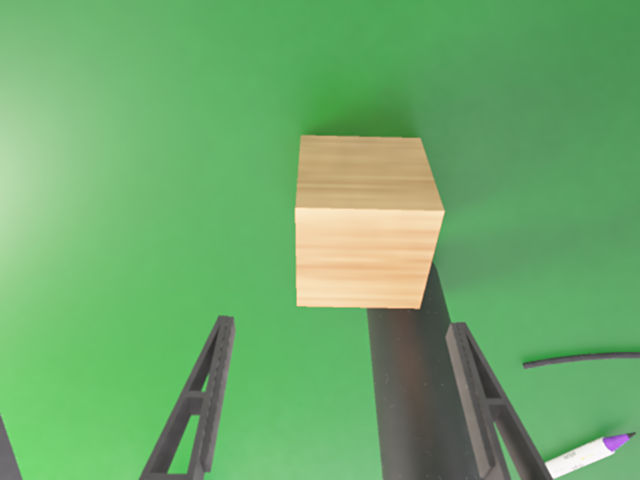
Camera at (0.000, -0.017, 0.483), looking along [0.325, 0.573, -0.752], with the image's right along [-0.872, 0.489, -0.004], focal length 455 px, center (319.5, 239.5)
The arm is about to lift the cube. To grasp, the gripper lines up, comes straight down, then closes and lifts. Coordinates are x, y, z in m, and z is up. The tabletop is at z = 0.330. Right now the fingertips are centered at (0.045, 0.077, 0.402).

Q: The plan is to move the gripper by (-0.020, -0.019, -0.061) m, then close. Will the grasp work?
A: No

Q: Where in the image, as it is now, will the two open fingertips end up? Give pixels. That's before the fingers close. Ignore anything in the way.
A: (274, 135) and (448, 141)

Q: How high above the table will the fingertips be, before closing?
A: 0.011 m
